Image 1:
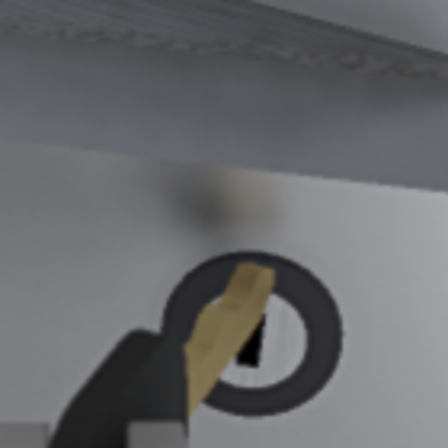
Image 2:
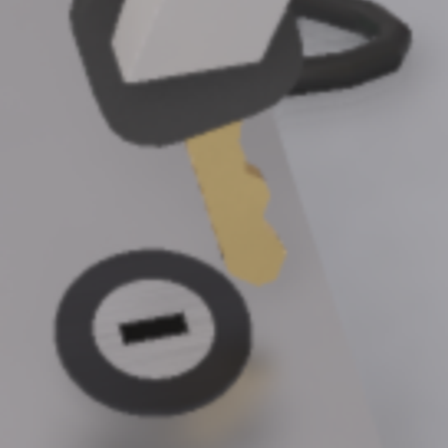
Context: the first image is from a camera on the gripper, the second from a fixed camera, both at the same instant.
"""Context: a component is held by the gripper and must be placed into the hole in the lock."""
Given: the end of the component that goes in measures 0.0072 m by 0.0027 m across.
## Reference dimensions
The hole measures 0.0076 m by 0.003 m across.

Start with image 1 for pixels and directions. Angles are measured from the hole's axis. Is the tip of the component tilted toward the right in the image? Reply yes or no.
yes
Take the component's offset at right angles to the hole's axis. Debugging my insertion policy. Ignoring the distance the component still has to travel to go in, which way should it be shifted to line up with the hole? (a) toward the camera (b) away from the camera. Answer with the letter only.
b
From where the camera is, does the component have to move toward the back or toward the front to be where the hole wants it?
back
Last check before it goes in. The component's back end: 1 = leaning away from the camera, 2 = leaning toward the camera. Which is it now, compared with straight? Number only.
1
